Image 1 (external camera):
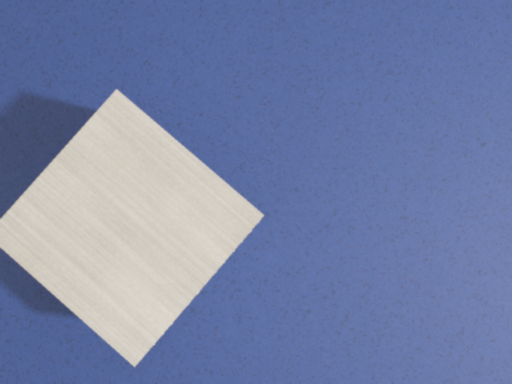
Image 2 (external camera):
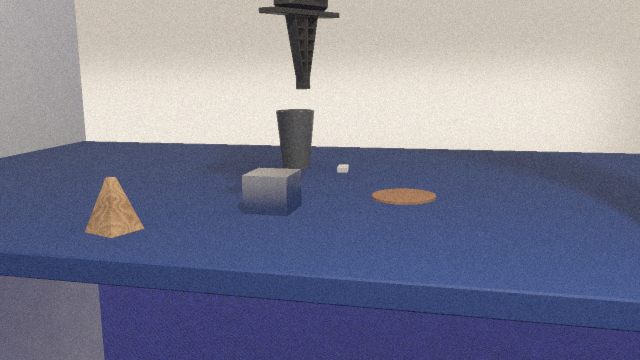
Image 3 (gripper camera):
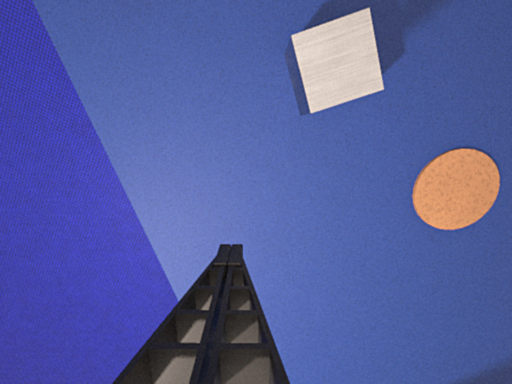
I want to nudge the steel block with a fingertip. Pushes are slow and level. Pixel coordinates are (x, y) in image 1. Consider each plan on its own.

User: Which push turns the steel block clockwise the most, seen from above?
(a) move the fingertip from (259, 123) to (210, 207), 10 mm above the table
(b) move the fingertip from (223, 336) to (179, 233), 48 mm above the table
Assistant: (a)

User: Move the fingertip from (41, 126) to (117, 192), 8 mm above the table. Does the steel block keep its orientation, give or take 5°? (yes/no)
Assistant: yes

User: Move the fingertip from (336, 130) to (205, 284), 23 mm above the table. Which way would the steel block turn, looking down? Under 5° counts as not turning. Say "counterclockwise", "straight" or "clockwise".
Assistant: clockwise

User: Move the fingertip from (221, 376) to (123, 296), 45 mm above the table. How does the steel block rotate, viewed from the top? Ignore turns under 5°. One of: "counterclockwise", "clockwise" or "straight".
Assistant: clockwise

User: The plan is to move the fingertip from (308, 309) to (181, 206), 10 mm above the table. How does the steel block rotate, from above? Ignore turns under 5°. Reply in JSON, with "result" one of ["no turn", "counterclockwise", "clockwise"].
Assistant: {"result": "counterclockwise"}

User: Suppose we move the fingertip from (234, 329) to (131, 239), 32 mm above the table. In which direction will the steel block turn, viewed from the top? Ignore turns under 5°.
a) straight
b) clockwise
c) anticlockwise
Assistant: b

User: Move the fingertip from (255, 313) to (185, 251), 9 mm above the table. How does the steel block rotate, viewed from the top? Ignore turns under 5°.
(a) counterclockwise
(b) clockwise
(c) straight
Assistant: c

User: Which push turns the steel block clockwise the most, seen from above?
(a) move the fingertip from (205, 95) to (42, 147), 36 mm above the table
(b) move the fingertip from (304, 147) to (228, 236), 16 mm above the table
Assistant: (b)
